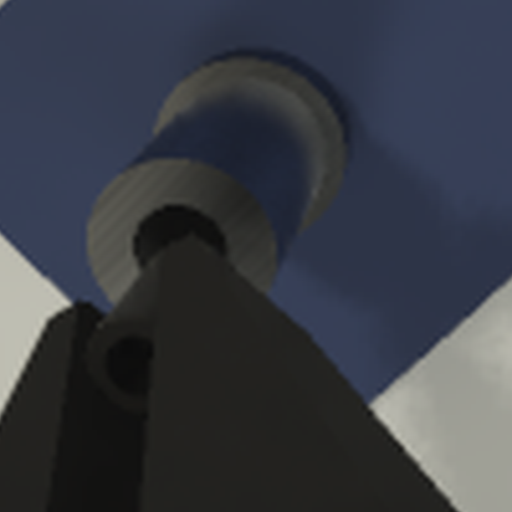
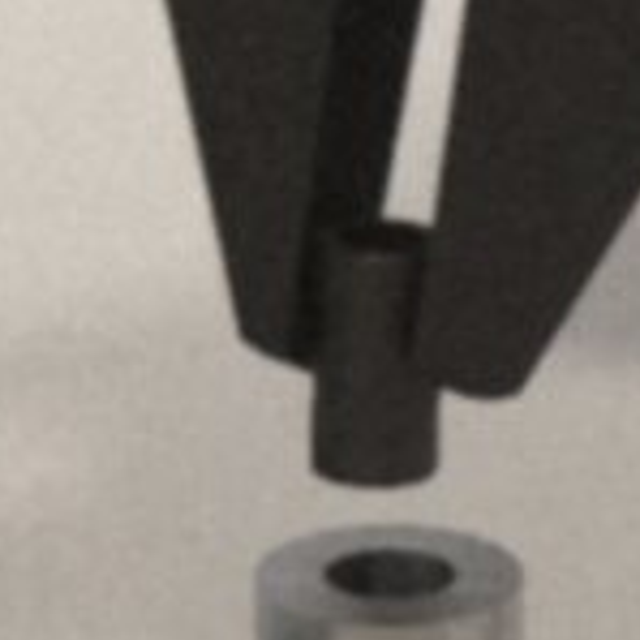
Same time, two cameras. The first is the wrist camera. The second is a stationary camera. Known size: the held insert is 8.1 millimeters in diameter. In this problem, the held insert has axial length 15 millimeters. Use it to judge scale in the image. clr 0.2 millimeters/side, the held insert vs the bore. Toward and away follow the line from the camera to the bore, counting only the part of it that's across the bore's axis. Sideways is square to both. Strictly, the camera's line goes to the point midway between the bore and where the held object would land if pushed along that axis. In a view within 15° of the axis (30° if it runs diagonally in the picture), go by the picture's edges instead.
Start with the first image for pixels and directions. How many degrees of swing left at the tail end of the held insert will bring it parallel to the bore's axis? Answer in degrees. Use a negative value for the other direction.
-1
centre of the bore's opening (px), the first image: (180, 250)
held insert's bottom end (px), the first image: (192, 286)
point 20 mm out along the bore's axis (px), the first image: (110, 347)
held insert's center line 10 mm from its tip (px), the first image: (158, 338)
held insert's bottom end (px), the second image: (374, 465)
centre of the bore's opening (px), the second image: (389, 573)
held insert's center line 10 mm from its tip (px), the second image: (378, 313)
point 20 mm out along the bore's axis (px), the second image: (392, 267)
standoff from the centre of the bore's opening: 6.2 mm
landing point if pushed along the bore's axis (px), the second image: (373, 558)
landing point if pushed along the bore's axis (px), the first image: (210, 259)
